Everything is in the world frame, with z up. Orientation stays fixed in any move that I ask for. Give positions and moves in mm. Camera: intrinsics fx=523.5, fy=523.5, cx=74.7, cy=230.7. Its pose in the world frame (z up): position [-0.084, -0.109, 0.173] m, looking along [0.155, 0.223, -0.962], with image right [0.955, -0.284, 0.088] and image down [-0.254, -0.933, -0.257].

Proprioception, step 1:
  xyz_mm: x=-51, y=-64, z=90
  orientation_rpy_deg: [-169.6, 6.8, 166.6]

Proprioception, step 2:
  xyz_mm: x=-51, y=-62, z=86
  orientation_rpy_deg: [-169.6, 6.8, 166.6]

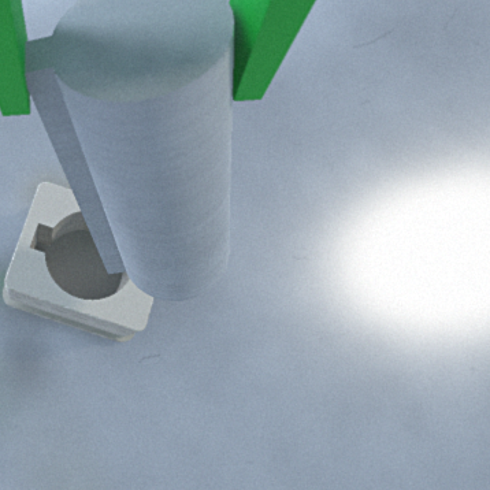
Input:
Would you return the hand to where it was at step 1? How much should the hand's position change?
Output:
x=0, y=-2, z=4
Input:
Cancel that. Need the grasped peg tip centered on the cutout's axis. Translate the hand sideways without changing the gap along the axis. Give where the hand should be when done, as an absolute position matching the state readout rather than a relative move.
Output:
x=-70, y=-50, z=86
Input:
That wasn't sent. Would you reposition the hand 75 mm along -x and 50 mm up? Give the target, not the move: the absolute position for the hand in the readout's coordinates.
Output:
x=-126, y=-62, z=136
